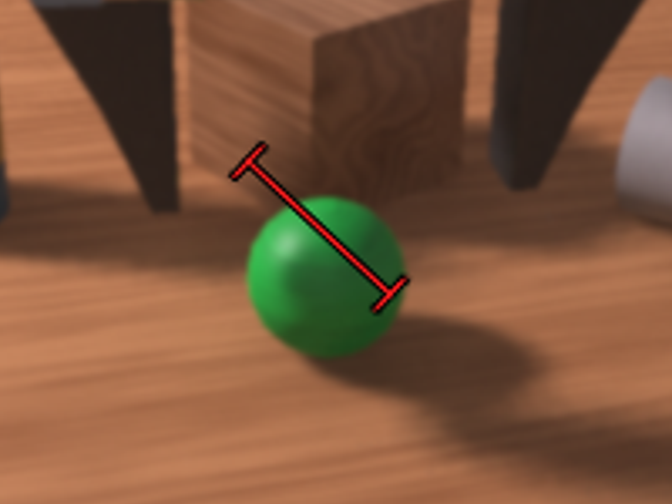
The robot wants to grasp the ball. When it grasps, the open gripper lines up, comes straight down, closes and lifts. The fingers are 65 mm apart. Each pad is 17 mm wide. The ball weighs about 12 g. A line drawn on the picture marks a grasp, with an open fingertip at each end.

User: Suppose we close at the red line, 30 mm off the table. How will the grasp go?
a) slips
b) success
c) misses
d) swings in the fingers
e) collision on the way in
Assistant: a
